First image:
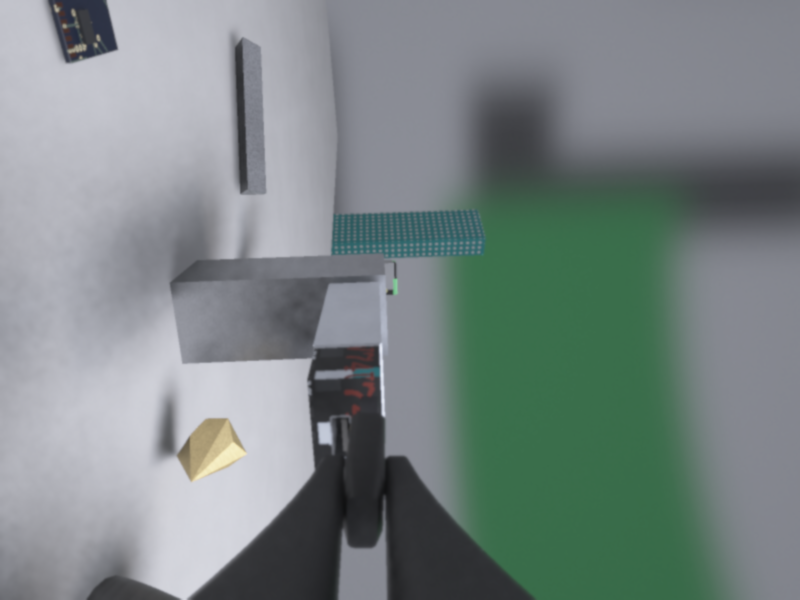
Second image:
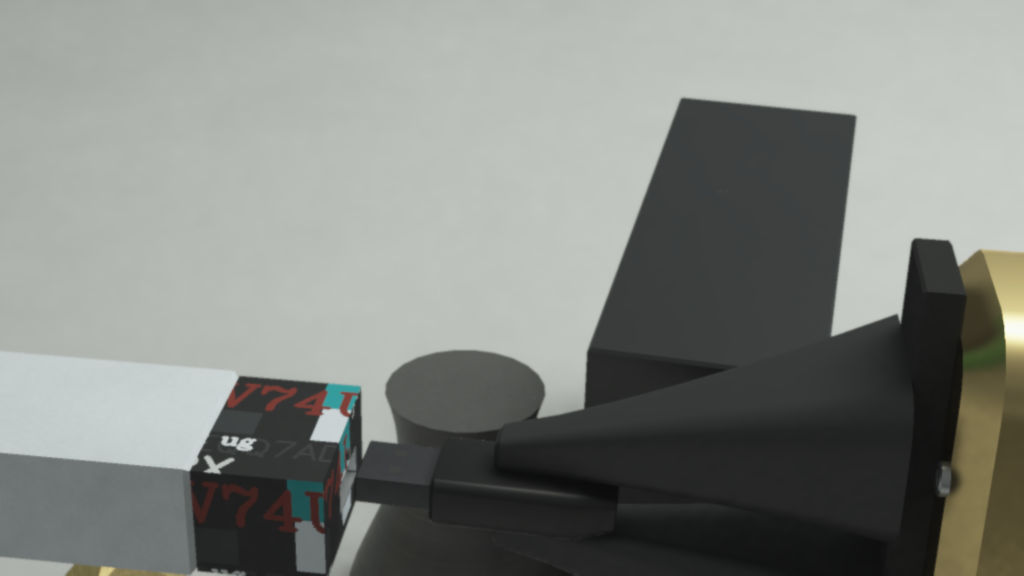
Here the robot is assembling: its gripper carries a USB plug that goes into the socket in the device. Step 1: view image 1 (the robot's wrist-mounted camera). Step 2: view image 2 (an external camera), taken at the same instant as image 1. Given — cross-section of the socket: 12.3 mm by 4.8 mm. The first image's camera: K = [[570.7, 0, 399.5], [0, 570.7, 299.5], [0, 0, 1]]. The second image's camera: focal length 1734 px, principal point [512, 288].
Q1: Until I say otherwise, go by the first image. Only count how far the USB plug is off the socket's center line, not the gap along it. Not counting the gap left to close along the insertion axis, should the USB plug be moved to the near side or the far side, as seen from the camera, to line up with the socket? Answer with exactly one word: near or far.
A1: far
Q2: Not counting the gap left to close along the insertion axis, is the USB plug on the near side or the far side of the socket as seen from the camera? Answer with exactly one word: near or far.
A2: near
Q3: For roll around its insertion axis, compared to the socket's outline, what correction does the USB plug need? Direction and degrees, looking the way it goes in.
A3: Counterclockwise 4°
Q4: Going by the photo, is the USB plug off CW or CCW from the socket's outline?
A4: It's off 4° CW.
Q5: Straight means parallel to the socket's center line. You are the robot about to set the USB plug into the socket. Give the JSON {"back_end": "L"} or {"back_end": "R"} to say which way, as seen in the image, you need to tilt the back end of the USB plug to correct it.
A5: {"back_end": "R"}
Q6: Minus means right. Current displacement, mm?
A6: -7.0 mm
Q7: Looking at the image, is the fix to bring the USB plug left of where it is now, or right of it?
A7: The fix is to bring it left.
